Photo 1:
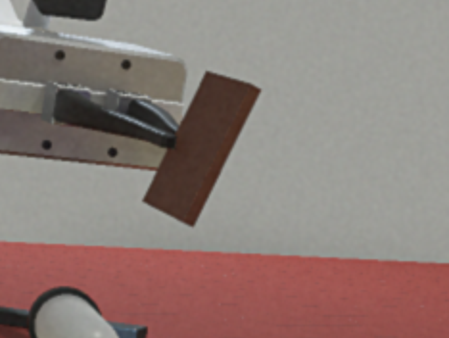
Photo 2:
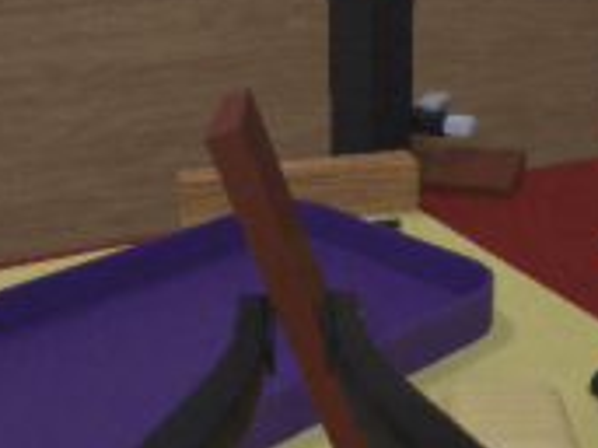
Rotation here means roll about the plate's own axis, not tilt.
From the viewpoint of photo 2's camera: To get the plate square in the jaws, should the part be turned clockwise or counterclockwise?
Clockwise
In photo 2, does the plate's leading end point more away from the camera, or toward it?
Away
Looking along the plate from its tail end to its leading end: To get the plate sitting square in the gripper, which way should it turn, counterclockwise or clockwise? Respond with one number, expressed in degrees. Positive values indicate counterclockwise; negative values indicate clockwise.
-19
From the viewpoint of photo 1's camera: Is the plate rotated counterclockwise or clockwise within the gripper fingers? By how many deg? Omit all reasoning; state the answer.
Clockwise, 19°
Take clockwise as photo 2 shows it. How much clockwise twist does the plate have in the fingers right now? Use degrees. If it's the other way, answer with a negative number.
-19
